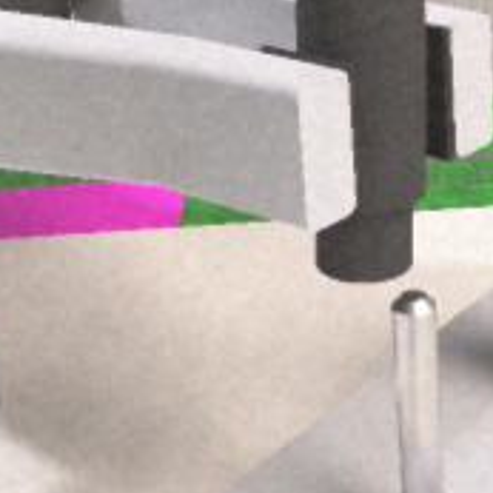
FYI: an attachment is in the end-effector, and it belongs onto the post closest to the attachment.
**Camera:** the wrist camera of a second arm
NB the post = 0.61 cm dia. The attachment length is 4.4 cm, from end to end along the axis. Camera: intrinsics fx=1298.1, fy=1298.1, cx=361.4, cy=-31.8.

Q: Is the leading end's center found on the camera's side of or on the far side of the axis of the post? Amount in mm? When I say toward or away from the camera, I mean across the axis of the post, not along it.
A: 6.8 mm to the far side

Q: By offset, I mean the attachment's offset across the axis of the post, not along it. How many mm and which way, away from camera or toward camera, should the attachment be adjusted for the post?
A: 6.8 mm toward the camera.

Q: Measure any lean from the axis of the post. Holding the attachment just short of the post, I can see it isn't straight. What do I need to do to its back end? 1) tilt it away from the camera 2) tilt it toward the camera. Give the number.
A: 2

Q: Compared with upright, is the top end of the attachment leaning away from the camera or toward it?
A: away
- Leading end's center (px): [364, 264]
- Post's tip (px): [413, 295]
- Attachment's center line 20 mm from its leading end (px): [362, 124]
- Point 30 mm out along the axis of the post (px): [401, 81]
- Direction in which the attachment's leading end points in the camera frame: [0.02, 0.98, 0.19]
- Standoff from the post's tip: 1.6 mm
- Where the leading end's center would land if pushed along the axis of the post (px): [365, 274]
